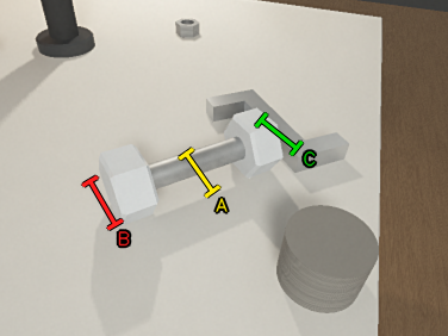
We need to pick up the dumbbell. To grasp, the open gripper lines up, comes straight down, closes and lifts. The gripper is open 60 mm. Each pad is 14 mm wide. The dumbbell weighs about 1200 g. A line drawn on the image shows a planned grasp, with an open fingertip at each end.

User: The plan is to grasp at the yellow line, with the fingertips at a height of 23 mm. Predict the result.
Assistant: It's held firmly, and lifts cleanly.
